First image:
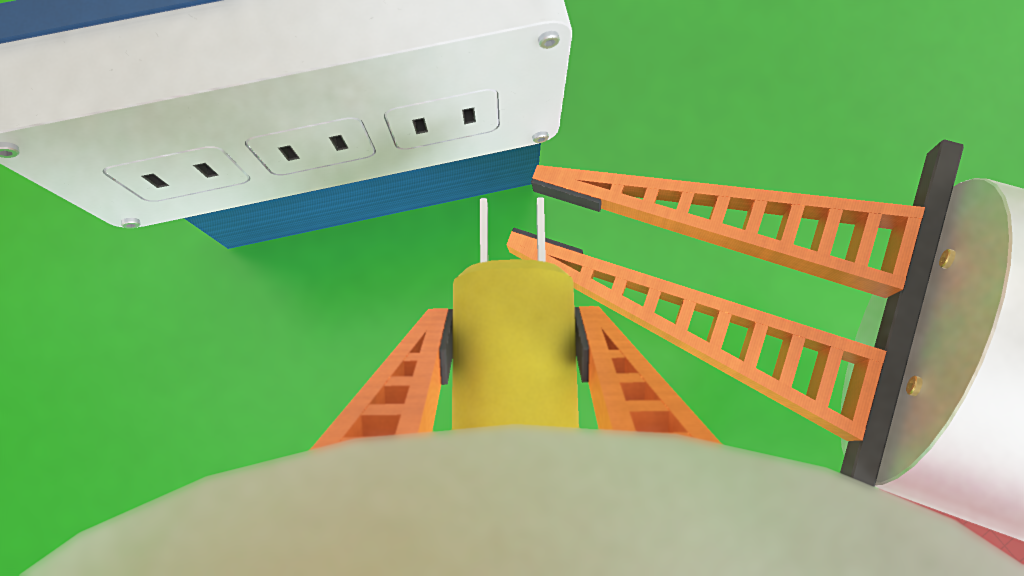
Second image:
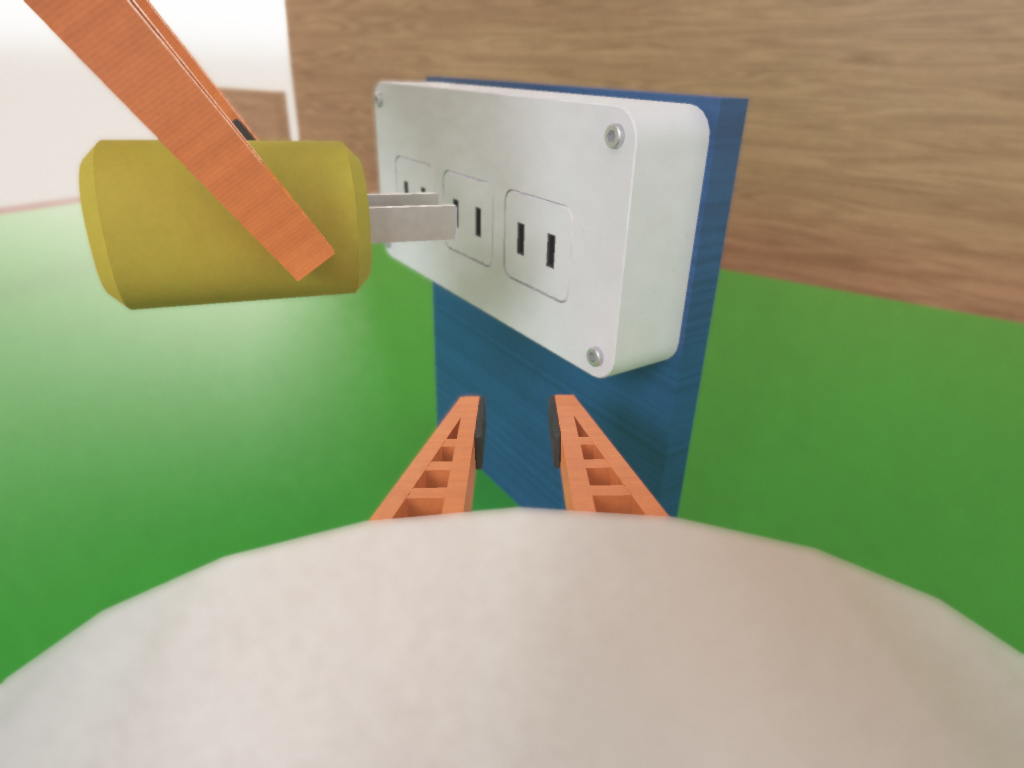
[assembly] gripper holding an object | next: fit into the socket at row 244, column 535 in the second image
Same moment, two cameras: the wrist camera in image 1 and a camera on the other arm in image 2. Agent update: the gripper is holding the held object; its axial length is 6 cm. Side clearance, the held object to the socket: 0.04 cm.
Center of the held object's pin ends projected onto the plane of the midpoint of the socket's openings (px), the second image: (565,202)
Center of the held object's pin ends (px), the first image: (512,202)
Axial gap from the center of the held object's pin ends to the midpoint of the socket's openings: 30 mm
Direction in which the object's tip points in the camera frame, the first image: [-0.01, -0.97, 0.25]
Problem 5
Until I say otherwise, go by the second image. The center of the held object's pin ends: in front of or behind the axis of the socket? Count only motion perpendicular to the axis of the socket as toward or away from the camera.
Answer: In front
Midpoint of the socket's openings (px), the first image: (444,121)
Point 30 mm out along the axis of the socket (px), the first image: (468,230)
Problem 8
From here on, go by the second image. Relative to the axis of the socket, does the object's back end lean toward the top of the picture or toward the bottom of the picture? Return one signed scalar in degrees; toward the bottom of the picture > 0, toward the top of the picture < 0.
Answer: -4
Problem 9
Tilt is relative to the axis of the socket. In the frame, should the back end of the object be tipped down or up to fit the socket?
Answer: down
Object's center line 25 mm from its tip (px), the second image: (316,219)
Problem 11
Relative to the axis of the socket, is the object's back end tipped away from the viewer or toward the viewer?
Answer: Away
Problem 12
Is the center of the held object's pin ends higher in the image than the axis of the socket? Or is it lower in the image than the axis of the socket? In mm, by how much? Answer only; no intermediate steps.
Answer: 9 mm higher
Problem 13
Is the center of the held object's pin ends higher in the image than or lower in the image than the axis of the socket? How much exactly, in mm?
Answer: 9 mm higher
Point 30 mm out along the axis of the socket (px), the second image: (423,261)
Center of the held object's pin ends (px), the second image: (447,214)
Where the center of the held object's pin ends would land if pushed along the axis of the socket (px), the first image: (484,87)
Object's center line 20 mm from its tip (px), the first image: (513,287)
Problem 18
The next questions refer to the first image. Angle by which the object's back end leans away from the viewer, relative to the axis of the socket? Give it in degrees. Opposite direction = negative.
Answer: -2
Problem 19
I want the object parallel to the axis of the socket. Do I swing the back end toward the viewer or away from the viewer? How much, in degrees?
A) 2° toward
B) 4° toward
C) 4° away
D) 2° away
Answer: D
